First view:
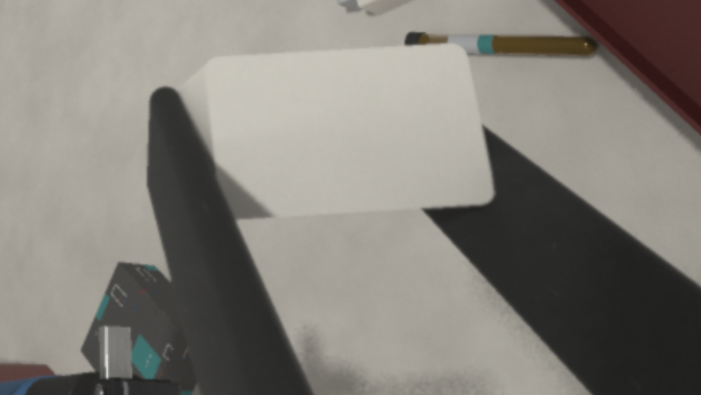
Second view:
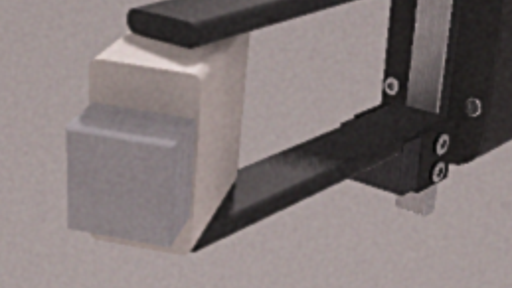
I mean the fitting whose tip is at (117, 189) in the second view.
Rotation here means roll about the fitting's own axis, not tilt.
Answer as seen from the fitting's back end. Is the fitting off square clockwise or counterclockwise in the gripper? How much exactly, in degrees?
Counterclockwise, 4°
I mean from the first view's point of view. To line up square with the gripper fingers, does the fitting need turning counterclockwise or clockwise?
Clockwise
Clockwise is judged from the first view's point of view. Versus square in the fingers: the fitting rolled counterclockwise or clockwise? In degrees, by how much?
Counterclockwise, 4°
